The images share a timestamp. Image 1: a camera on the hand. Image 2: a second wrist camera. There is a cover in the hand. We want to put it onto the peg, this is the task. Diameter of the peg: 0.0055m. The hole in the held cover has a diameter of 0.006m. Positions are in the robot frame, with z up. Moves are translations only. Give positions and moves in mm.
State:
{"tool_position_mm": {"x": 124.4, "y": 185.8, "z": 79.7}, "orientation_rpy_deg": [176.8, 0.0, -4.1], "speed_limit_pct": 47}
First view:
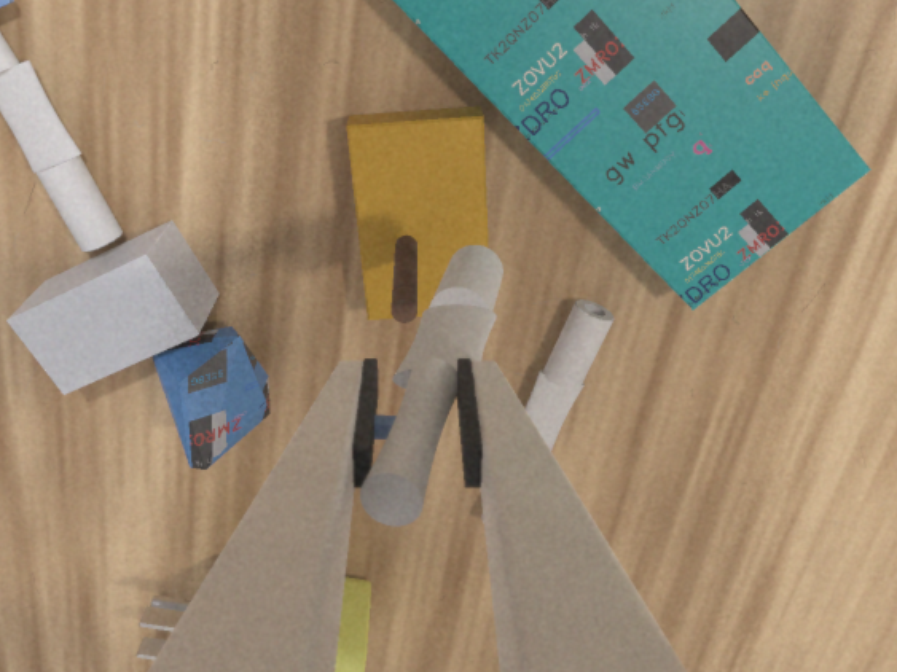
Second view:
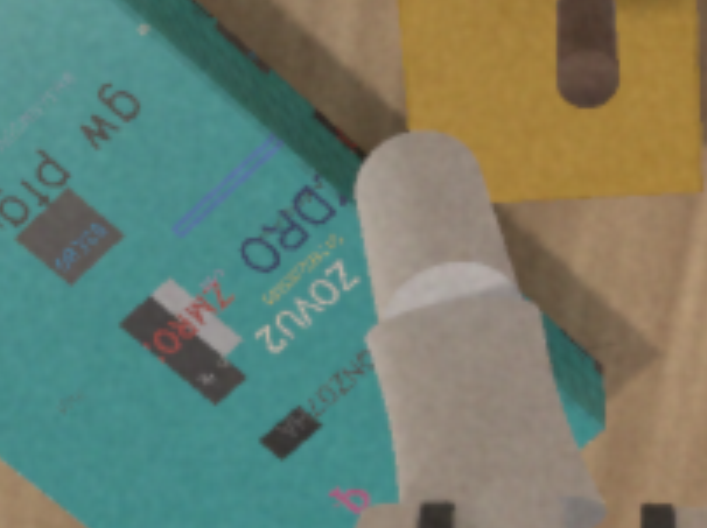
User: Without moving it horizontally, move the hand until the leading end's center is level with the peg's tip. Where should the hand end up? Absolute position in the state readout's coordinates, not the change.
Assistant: {"x": 124.4, "y": 185.8, "z": 78.5}

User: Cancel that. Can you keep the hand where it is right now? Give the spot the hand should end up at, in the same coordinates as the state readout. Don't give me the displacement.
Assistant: {"x": 124.4, "y": 185.8, "z": 79.7}

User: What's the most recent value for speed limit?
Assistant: 47%
